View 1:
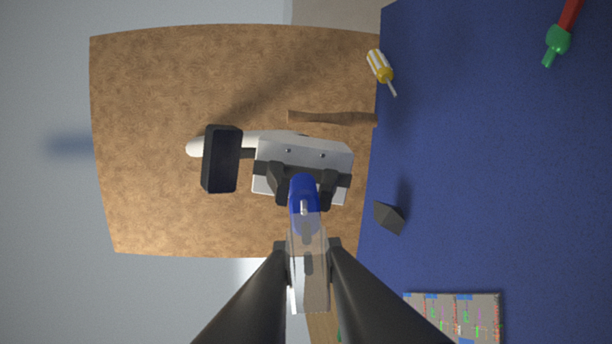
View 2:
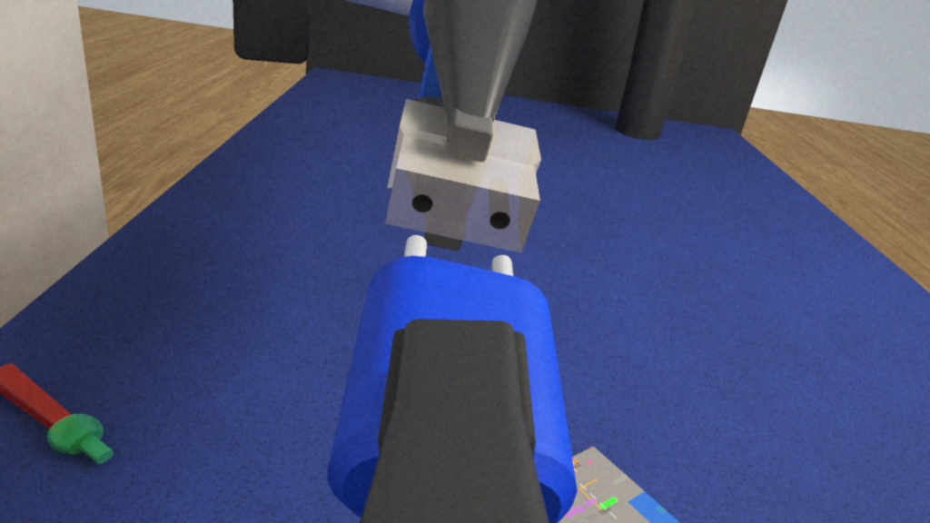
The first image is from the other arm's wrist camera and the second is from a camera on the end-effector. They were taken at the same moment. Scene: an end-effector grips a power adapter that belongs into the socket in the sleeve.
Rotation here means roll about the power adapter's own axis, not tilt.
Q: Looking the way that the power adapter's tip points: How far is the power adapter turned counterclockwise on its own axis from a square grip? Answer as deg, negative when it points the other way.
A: -14

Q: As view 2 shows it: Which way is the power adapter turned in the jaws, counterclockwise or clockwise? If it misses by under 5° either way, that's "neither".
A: clockwise

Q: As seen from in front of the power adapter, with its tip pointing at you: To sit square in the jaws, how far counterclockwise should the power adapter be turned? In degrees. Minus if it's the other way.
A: -14

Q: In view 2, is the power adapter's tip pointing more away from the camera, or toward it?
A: away
